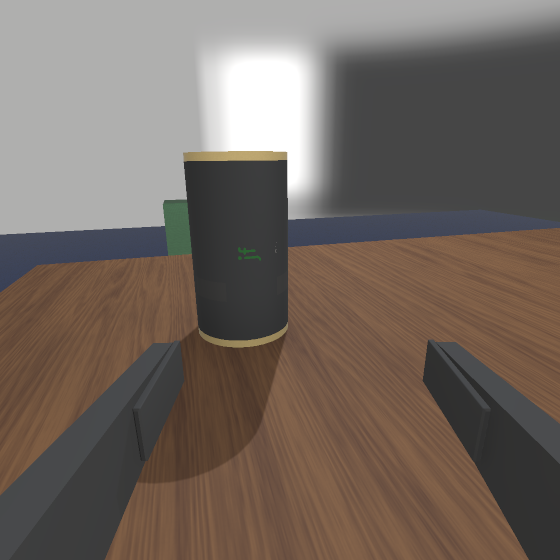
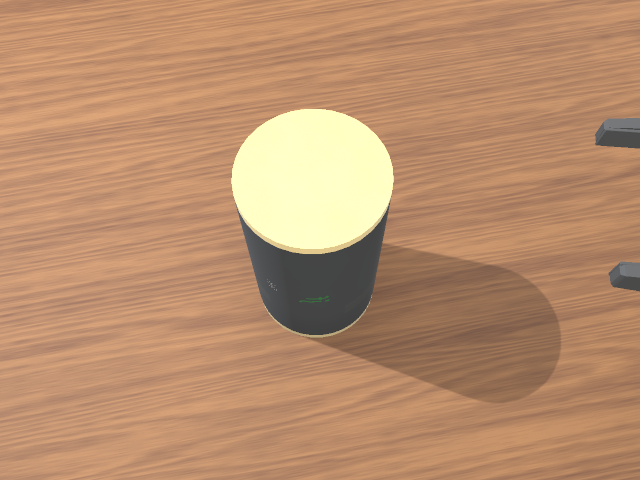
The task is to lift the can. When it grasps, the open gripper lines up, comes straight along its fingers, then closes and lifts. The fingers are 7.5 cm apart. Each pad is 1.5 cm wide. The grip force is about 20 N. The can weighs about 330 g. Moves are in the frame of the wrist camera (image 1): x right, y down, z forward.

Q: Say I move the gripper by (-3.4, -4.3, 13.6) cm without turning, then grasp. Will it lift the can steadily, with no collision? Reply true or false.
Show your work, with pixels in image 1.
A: Open fingertips: (186, 254) and (295, 254)
Their height above the table: 5.6 cm
Way in: clear.
The fingers overlap it by 2.9 cm from their tips.
Width at the pads: 6.4 cm
Once gripped, the pads press on it about 5° from head-on.
Weight: about 330 g
Center of mass: (240, 245)
The pads can hold that.
Answer: true

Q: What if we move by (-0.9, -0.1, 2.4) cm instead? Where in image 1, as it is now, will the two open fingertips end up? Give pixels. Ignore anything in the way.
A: (174, 344) and (373, 344)

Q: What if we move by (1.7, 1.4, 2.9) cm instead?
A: (245, 380) and (437, 380)

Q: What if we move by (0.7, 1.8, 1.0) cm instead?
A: (212, 408) and (434, 408)

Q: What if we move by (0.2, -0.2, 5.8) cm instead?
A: (218, 329) and (378, 328)

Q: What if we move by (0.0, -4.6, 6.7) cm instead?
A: (218, 238) and (370, 237)

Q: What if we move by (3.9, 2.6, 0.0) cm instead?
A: (307, 443) and (551, 443)

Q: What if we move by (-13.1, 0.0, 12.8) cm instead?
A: (37, 317) and (149, 317)

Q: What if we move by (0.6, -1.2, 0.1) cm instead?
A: (203, 321) and (444, 320)
